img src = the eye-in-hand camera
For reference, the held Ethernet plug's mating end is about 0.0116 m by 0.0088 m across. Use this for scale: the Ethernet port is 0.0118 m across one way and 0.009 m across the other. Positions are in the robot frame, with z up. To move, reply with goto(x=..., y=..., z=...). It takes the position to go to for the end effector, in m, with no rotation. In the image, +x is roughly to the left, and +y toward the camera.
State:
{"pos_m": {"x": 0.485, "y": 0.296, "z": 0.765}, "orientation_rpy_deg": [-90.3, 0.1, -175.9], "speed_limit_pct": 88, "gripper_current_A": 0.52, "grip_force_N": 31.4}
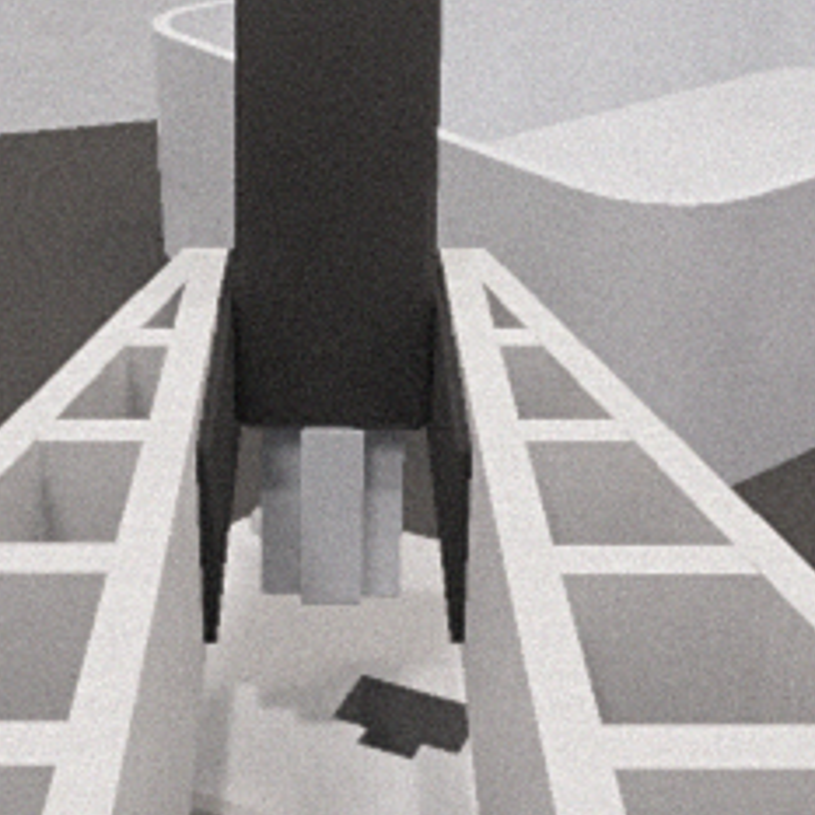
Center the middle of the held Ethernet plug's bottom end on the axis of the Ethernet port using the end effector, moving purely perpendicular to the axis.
goto(x=0.478, y=0.298, z=0.765)
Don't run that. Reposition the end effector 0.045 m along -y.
goto(x=0.485, y=0.251, z=0.765)
